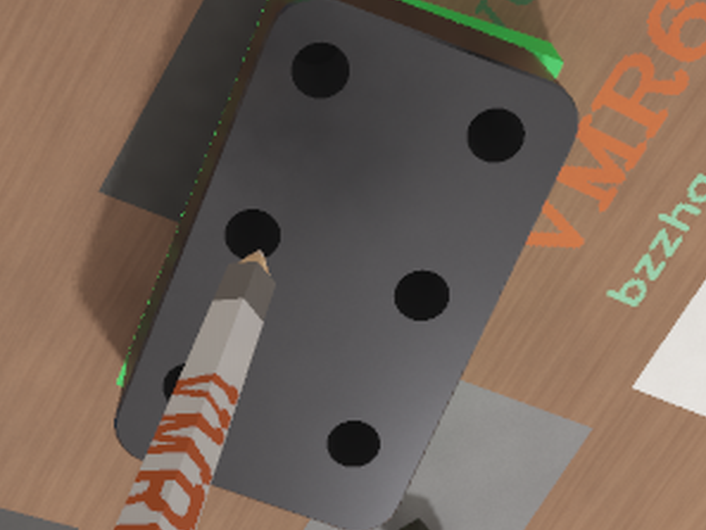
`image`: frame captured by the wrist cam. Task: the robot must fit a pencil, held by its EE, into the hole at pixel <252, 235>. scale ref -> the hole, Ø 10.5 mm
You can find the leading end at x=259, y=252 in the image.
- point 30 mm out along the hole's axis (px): x=250, y=311
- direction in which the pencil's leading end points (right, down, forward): [0.16, -0.24, 0.96]
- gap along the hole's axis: 40.6 mm
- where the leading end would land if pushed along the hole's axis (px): x=260, y=159
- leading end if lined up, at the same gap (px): x=249, y=343
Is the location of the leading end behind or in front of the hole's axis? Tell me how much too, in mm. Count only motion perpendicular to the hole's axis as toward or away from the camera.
15.0 mm in front
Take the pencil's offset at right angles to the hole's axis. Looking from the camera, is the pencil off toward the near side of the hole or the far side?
Near side
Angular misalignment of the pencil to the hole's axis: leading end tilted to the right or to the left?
right
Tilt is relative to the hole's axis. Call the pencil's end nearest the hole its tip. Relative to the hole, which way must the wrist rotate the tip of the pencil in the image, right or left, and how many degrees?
Left, 8 degrees
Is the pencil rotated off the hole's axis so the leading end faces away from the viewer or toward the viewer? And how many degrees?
1 degree away
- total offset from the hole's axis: 15.1 mm
